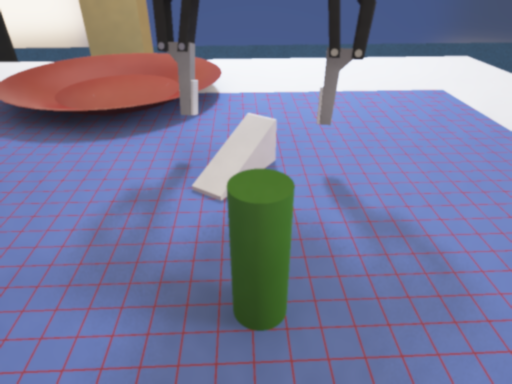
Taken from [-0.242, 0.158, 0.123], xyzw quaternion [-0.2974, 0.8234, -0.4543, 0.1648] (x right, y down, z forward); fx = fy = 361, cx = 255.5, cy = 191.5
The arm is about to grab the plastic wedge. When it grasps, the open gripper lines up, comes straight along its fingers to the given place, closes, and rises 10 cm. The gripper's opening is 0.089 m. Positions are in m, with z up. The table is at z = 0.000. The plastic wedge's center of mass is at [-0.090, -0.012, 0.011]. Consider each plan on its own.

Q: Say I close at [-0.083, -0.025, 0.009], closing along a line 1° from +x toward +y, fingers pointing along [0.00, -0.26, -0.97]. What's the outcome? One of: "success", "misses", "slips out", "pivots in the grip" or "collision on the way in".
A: success

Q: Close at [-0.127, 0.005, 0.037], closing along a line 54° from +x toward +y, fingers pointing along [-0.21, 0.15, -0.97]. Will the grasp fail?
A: Yes.

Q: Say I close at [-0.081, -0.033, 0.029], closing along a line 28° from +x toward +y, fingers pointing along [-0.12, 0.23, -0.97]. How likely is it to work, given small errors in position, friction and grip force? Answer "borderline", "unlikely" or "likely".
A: unlikely

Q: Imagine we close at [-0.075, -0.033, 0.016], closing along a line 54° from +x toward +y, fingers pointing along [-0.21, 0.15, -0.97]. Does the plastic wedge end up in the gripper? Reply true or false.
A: false

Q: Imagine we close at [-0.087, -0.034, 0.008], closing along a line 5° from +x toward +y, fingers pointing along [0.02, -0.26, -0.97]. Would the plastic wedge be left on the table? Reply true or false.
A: false

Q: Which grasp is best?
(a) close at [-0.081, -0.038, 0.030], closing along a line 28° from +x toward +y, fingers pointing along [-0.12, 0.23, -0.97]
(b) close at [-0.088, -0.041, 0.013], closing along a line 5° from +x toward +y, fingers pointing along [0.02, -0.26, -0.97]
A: (b)

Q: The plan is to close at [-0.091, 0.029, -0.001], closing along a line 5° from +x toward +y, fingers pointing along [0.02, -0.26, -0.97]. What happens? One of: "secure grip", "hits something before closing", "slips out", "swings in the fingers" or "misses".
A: hits something before closing

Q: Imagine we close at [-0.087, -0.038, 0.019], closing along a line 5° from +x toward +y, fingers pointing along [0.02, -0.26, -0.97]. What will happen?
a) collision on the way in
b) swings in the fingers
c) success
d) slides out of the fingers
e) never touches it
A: c

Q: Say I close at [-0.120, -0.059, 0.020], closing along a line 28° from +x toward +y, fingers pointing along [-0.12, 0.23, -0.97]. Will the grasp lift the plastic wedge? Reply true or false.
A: false

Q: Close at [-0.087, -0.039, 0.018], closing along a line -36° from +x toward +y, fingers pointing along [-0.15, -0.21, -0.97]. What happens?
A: It slips out as the fingers close.
